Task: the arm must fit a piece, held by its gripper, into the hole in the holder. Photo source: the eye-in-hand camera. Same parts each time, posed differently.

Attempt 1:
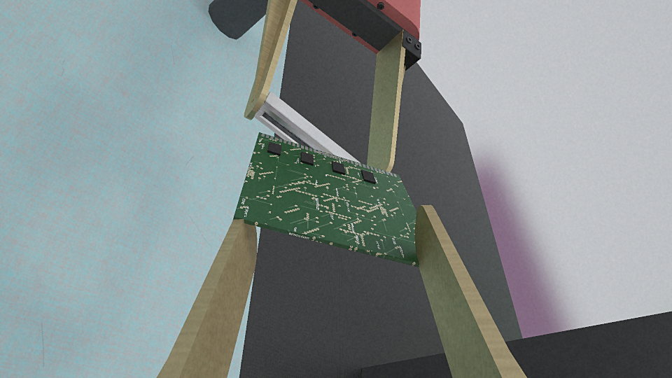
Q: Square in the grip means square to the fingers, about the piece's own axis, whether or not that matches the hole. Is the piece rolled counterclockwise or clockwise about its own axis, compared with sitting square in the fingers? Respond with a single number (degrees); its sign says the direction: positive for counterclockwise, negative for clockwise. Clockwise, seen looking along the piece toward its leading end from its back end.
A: -21

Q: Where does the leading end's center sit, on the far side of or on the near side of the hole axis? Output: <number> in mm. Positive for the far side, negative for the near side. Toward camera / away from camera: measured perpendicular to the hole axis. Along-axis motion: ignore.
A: -5.5

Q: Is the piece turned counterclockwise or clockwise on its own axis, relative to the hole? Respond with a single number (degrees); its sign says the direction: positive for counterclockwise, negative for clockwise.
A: 21

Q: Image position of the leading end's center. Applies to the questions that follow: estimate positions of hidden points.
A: (331, 155)

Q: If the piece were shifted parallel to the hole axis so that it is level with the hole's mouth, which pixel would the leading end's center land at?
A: (330, 148)

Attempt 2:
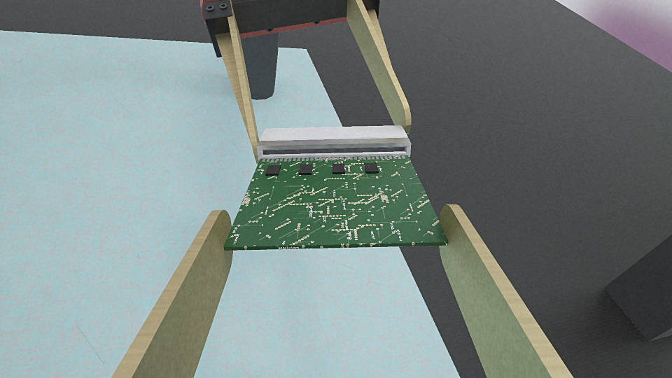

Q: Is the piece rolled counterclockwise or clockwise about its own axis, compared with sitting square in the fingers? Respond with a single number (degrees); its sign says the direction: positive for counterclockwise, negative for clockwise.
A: 0

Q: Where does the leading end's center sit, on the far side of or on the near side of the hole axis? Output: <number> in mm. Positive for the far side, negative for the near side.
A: 0.0

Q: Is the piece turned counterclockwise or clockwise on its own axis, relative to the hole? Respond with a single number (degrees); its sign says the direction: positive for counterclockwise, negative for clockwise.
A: 0

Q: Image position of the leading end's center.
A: (334, 158)

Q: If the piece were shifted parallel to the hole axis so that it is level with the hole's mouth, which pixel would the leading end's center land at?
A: (334, 151)

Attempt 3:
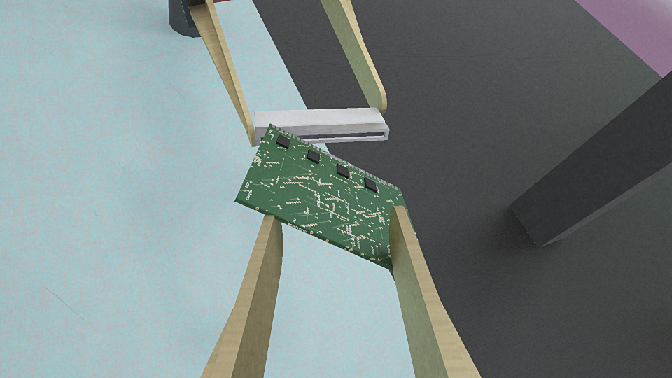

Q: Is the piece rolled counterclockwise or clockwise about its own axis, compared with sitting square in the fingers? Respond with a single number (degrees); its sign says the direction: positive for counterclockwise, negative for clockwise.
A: -30

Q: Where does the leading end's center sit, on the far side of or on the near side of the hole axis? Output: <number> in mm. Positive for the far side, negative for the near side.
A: -9.5

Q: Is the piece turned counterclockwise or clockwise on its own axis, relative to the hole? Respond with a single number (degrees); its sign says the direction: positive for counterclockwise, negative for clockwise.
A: -27

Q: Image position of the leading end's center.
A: (337, 158)

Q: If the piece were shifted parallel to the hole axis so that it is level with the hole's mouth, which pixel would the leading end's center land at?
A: (324, 121)

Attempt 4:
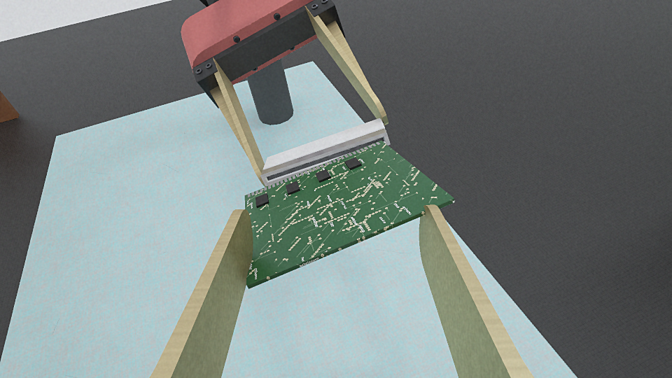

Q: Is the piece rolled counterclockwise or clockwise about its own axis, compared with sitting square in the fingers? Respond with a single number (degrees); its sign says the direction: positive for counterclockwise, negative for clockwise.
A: 18

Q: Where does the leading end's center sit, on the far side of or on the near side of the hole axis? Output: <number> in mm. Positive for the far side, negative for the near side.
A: -9.4

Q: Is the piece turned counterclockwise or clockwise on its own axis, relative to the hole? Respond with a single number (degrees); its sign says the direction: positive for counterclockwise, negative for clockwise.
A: -2

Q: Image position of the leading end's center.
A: (314, 168)

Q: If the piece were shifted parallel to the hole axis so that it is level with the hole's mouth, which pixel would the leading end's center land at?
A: (316, 143)
